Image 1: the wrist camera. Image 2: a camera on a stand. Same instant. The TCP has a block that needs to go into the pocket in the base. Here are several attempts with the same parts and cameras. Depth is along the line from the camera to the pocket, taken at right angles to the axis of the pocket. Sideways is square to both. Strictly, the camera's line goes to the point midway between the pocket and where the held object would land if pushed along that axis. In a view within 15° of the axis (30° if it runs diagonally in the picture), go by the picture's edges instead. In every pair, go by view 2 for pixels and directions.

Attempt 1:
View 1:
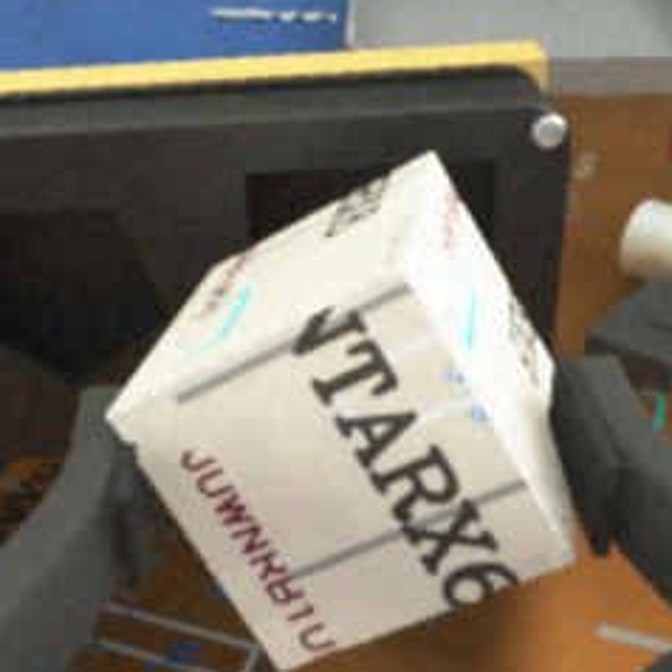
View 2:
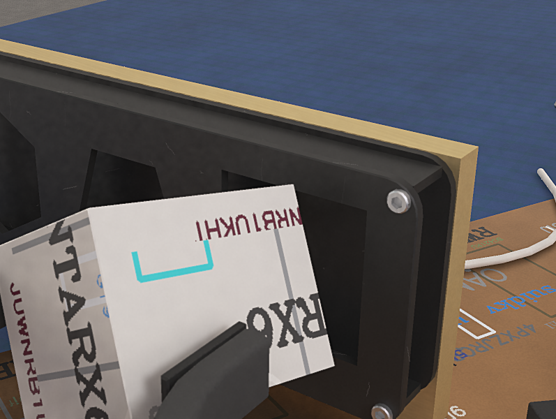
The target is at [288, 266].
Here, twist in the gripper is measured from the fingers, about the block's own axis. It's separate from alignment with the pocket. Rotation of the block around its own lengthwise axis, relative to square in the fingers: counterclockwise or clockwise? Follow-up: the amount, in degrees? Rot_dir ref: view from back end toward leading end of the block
28° counterclockwise

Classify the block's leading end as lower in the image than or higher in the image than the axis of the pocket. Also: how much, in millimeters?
0.3 mm higher

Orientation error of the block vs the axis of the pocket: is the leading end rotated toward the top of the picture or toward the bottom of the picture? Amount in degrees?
16° down

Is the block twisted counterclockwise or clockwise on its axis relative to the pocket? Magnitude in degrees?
29° counterclockwise

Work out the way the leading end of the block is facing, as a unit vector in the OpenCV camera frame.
[0.72, -0.10, 0.69]

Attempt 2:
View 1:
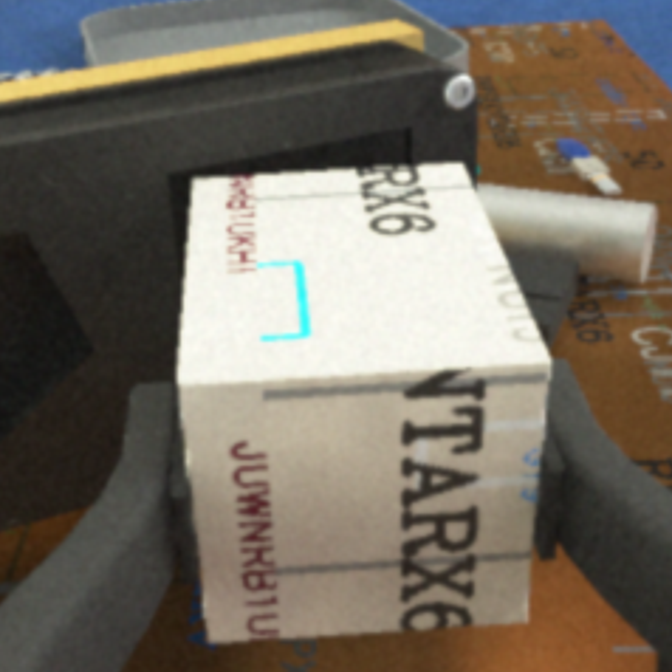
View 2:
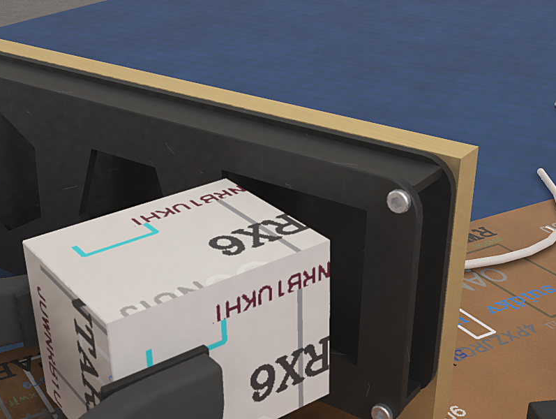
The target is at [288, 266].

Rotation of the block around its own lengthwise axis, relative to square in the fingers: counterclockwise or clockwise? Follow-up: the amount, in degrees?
0°

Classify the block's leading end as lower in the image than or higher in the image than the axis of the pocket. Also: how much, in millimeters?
2.0 mm lower

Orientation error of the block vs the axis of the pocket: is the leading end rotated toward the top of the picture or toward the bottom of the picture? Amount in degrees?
11° down

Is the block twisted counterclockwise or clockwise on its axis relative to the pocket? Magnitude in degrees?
0°

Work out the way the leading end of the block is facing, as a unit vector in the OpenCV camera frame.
[0.81, -0.27, 0.52]

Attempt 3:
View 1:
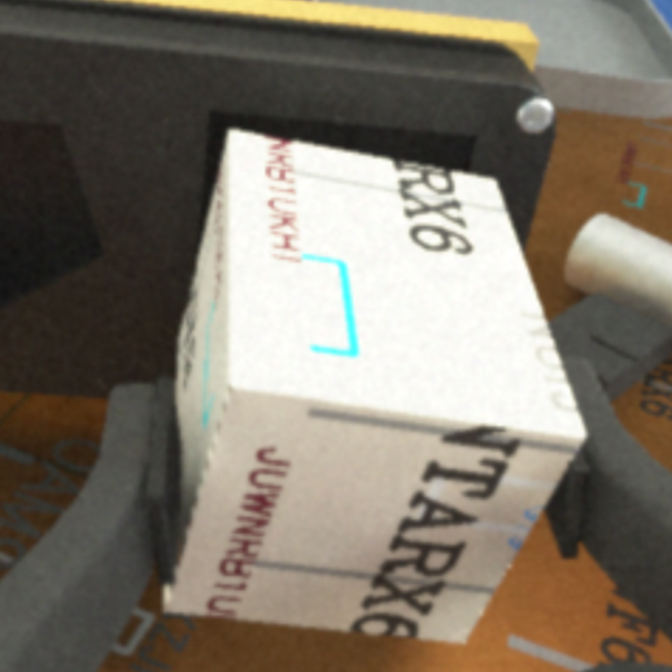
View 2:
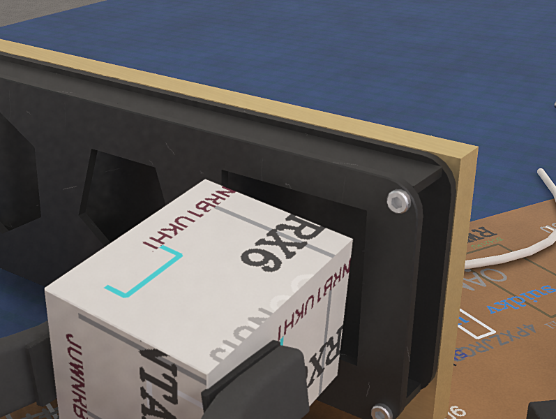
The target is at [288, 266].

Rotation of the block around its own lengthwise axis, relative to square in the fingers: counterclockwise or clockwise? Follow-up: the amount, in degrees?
16° clockwise

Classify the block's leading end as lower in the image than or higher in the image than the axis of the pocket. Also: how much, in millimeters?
0.0 mm

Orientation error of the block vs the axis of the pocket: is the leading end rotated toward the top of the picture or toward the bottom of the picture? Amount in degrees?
6° up

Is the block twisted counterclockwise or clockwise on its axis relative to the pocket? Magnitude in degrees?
7° clockwise

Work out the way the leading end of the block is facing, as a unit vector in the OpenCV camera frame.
[0.55, -0.44, 0.71]

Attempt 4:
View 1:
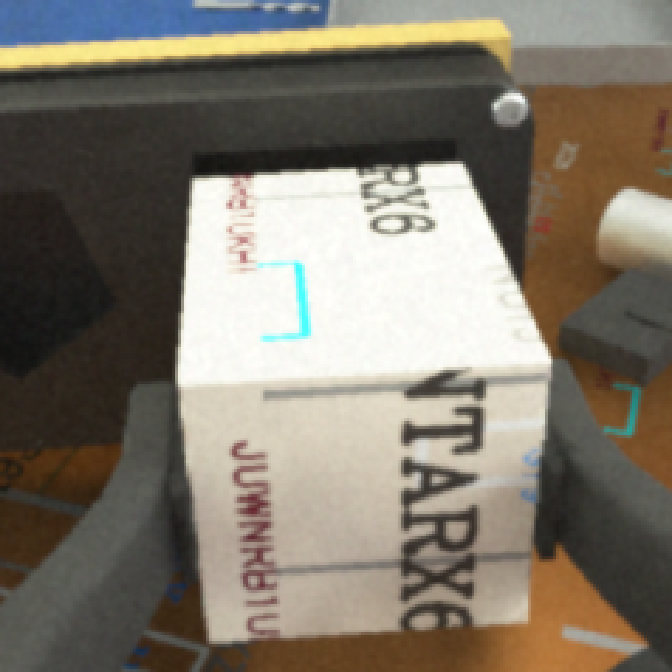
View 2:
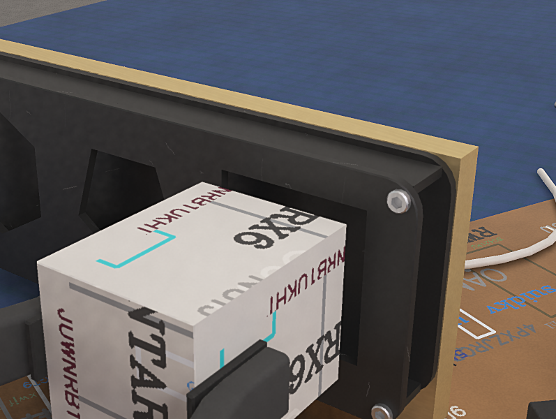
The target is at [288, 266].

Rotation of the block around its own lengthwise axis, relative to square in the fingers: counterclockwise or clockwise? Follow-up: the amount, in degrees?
0°

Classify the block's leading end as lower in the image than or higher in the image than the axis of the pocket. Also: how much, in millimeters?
0.0 mm

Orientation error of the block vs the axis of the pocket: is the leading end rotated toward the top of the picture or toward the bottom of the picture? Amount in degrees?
0°

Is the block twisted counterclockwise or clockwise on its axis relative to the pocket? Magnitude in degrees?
0°

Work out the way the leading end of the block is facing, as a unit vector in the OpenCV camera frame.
[0.57, -0.33, 0.76]

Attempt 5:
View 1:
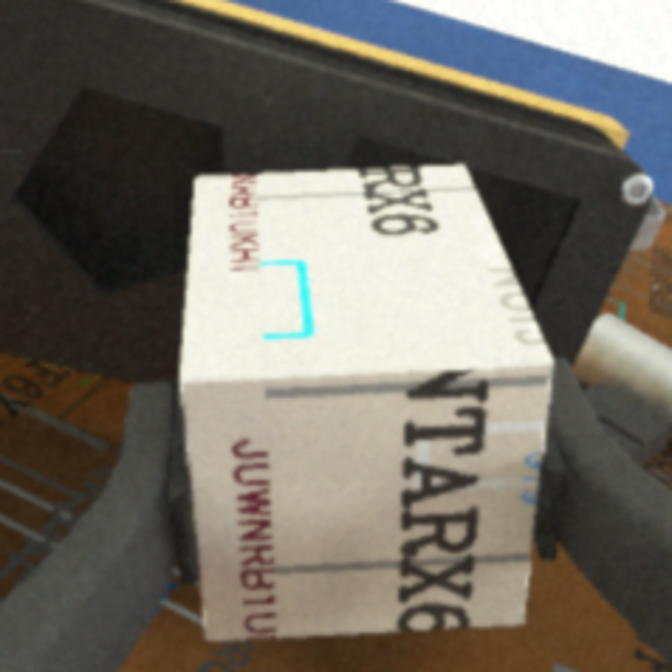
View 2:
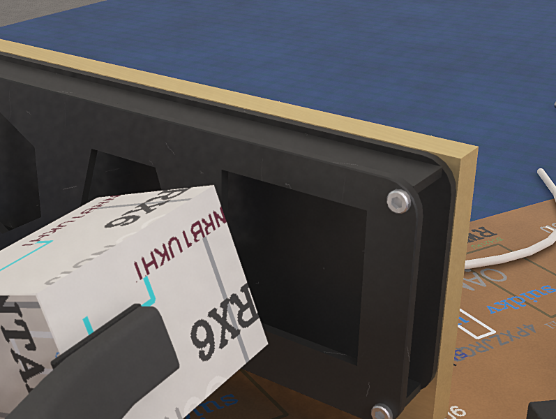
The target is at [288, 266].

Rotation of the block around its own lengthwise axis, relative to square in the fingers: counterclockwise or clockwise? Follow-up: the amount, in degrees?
1° clockwise

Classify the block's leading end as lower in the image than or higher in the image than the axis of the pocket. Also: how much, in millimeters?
16.6 mm higher

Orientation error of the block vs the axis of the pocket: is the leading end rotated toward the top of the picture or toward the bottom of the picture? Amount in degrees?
3° up

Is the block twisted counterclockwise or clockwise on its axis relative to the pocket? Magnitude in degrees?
19° counterclockwise

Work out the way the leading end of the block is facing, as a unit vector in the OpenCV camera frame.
[0.57, -0.40, 0.72]

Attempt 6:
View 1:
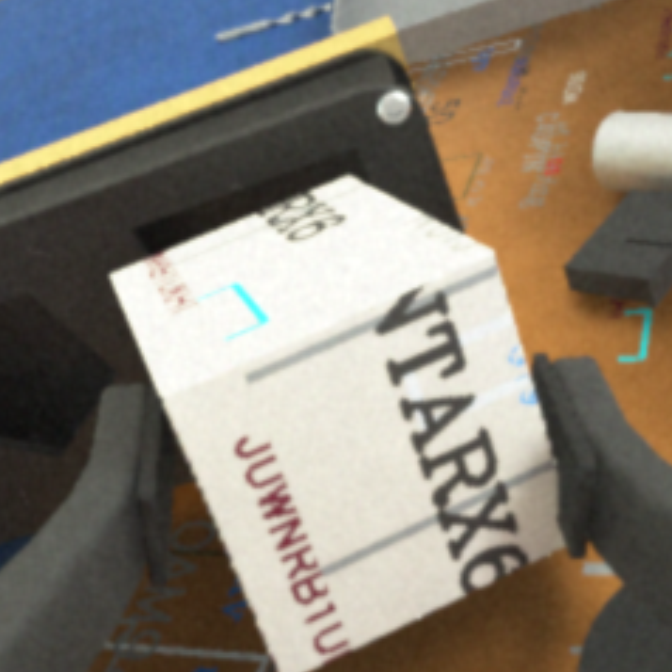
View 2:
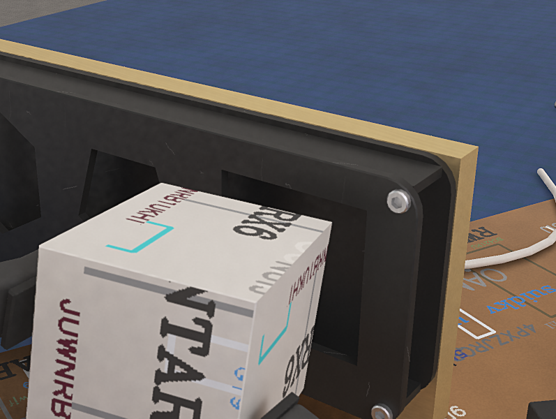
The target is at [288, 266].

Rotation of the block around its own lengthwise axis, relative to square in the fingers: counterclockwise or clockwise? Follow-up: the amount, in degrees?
16° counterclockwise

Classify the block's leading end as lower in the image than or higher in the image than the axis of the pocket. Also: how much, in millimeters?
4.2 mm higher

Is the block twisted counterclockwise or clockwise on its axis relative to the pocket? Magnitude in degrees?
3° clockwise

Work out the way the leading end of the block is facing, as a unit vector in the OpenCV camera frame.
[0.29, -0.24, 0.93]
